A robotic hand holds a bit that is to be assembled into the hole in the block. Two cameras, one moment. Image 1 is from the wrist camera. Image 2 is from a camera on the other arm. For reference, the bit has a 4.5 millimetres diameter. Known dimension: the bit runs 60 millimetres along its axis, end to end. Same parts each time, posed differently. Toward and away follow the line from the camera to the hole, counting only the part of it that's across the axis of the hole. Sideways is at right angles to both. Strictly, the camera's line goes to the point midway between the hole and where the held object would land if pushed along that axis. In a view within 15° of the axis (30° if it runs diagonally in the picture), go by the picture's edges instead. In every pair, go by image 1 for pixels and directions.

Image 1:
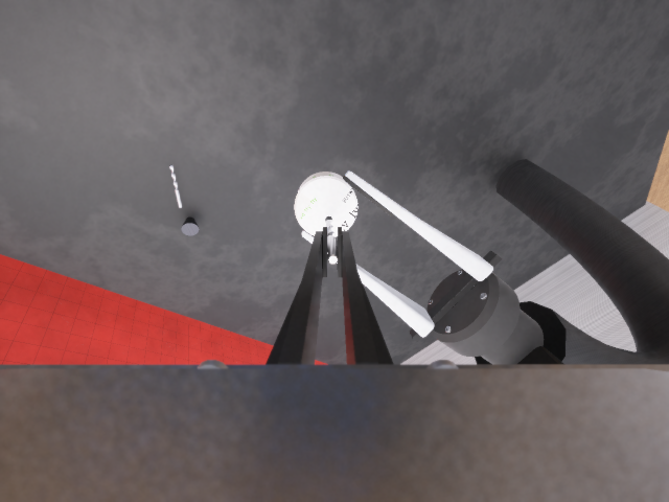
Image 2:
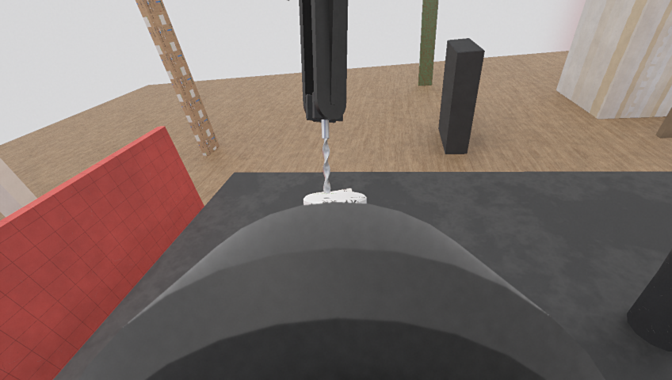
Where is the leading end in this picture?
(329, 221)
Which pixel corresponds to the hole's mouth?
(328, 219)
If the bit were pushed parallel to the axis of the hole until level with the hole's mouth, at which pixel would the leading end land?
(328, 219)

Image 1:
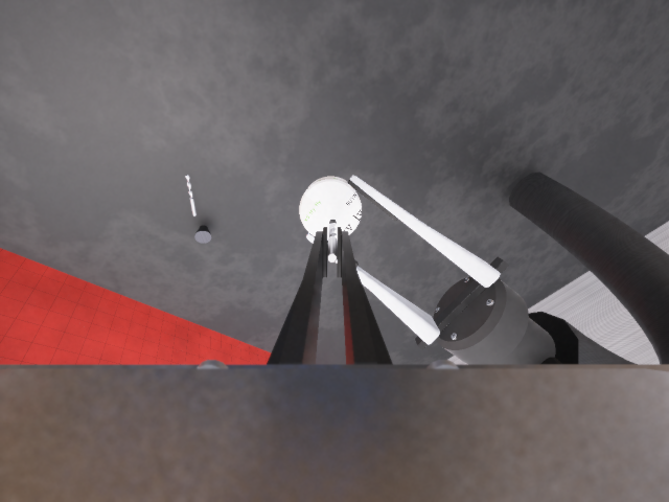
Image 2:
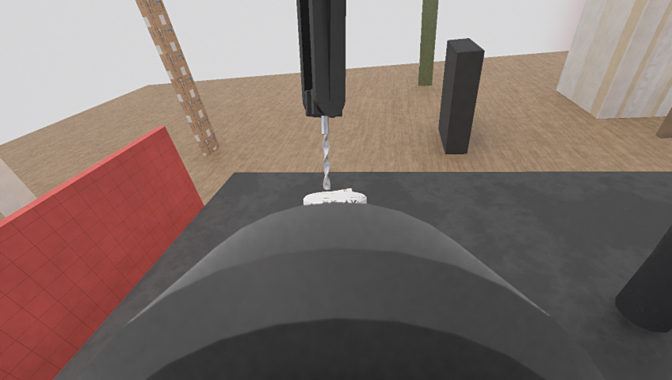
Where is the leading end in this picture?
(332, 224)
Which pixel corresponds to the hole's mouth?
(332, 222)
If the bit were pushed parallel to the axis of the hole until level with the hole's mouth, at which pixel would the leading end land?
(332, 222)

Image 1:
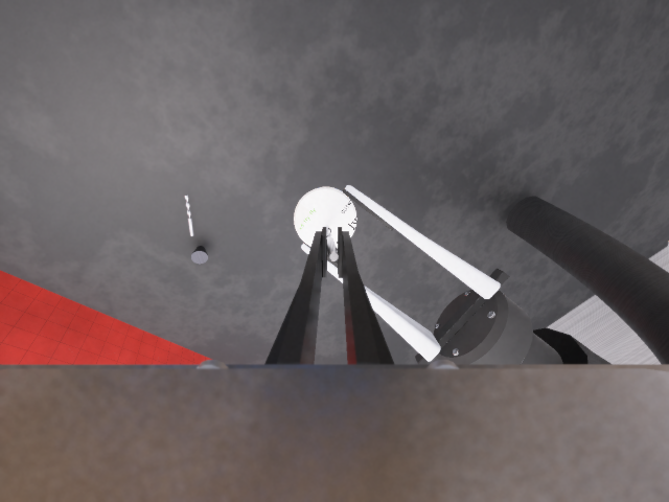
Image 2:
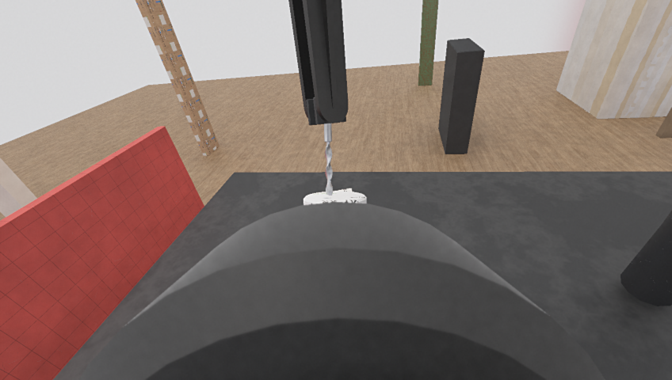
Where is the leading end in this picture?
(325, 227)
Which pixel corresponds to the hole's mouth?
(327, 231)
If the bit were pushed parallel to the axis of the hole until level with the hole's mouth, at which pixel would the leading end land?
(325, 226)

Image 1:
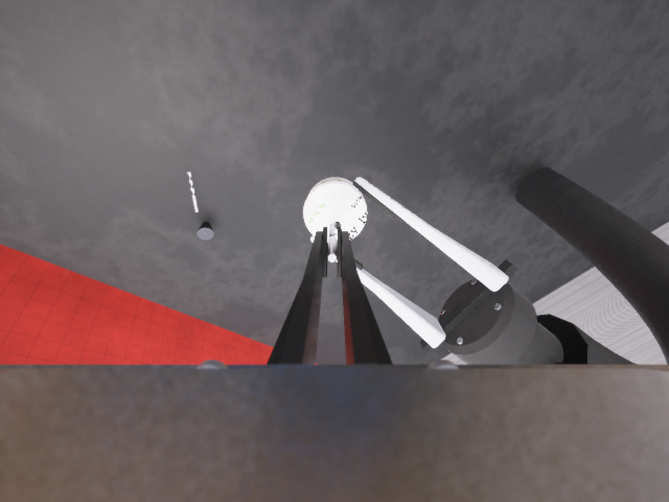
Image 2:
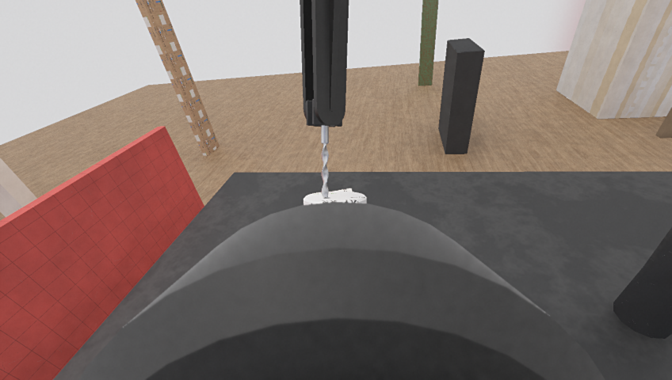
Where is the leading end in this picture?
(332, 224)
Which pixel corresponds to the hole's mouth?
(337, 225)
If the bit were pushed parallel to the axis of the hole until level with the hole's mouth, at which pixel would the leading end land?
(332, 224)

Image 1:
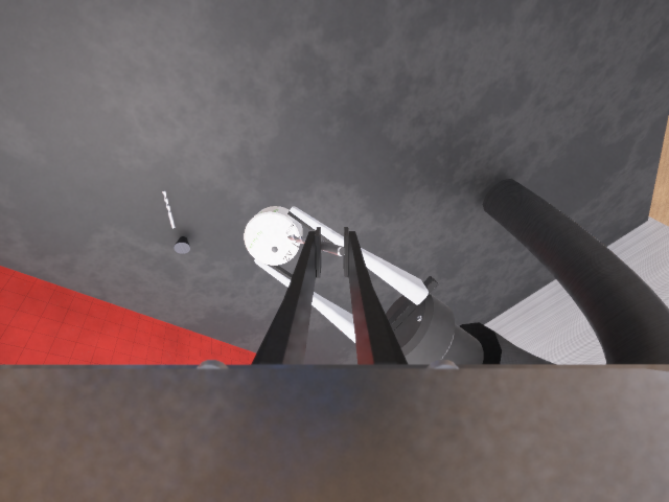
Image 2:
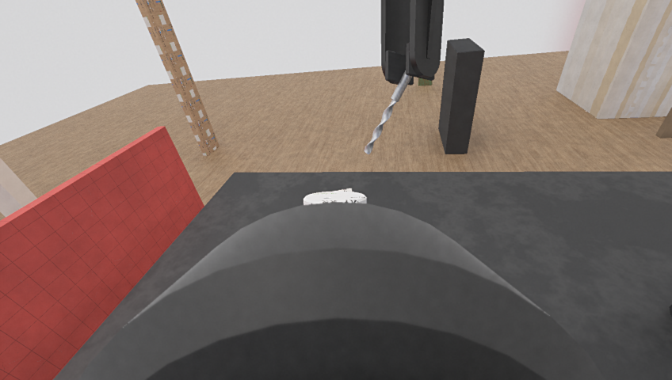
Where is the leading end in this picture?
(290, 236)
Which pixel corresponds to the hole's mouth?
(274, 249)
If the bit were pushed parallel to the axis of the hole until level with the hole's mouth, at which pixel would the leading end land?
(295, 224)

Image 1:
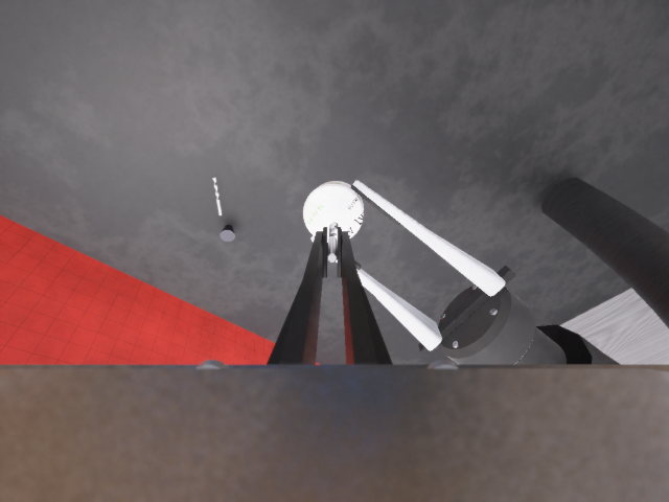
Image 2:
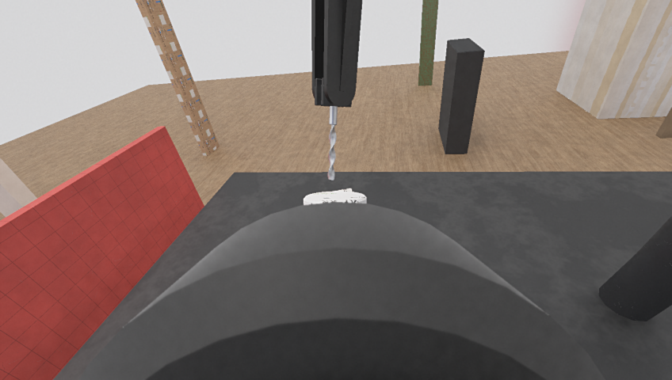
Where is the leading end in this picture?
(332, 224)
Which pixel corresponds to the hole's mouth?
(334, 225)
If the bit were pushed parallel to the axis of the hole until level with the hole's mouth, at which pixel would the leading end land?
(334, 220)
